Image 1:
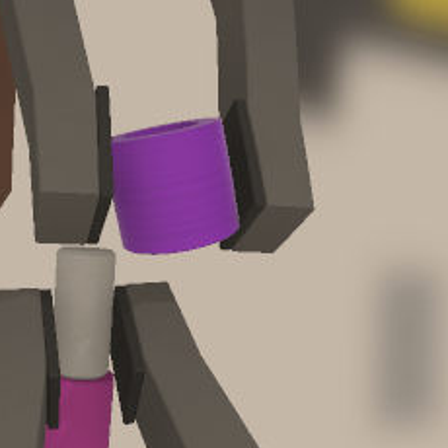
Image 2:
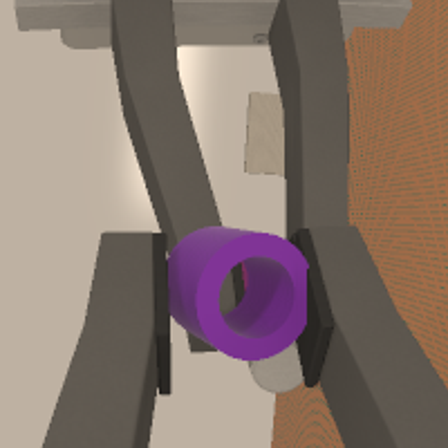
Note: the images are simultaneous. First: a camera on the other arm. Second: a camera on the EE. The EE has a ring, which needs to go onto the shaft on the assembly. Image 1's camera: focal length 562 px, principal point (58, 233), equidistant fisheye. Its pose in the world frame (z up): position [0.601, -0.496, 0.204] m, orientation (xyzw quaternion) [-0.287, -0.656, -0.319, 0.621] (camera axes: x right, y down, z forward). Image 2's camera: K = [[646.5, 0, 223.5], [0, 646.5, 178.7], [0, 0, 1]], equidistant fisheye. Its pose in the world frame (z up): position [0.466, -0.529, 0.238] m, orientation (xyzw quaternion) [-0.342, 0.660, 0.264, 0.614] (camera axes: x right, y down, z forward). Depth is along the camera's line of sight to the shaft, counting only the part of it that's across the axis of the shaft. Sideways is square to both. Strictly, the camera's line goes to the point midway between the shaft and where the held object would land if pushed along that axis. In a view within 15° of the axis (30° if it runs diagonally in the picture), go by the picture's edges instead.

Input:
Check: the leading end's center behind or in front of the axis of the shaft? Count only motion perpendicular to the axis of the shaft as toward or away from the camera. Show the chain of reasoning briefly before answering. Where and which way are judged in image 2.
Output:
Image 2: leading end at (214, 281), shaft at (281, 368)
Image 1: leading end at (180, 234), shaft at (86, 248)
Let g be the gap along the axis, d the offset away from image 2's camera, and s the offset to the right in image 2
s ≈ -6.6 mm
In image 2 it looks -21.6 mm out along the axis: 0.47 g + 0.88 d + 0.04 s = -21.6
In image 1 it looks 3.7 mm out along the axis: 1.0 g + 0.07 d - 0.04 s = 3.7
Solving: g = 5.3 mm, d = -27.1 mm
=> In front
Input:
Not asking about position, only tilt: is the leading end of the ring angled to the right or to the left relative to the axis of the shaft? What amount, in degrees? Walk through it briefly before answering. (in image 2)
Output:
Leading end at (214, 281)
20 mm back along its center line: (256, 297)
If it were straight, that would be at (225, 316)
The difference has a component of 36.0 px to the right
At about 5.69 px/mm, that's 36.0 / 5.69 = 6.3 mm
Its back end leans asin(6.3 / 20) = 18° that way, so its leading end points to the left
=> Left, 18°
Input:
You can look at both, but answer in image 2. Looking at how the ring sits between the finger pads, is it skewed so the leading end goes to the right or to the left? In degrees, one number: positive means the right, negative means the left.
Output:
-16
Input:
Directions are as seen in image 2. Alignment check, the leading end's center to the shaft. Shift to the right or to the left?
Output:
Right
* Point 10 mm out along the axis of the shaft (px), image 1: (88, 205)
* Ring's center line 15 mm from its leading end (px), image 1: (166, 158)
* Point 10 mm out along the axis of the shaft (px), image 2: (290, 388)
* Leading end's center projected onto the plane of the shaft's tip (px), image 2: (212, 274)
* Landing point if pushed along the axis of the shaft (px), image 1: (179, 262)
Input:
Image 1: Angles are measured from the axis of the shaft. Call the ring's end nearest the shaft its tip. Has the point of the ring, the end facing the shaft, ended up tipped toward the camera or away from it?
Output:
Away from it
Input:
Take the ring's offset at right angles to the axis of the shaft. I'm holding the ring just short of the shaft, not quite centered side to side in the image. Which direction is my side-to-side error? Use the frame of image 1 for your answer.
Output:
Rightward.
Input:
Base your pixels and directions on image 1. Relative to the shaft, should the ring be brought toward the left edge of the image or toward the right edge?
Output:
It should be brought toward the left edge.
